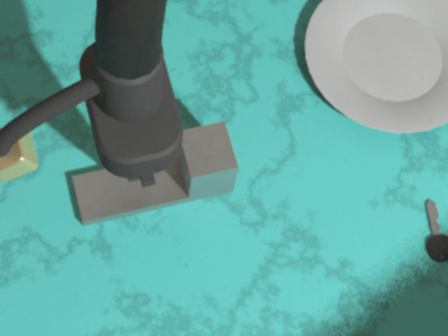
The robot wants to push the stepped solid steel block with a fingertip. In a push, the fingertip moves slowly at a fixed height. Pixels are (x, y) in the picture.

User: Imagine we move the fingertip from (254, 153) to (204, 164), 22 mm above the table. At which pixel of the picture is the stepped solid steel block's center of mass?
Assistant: (182, 170)

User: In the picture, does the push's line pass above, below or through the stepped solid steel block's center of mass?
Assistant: Through it

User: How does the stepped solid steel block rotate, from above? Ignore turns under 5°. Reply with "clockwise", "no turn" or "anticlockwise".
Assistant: no turn
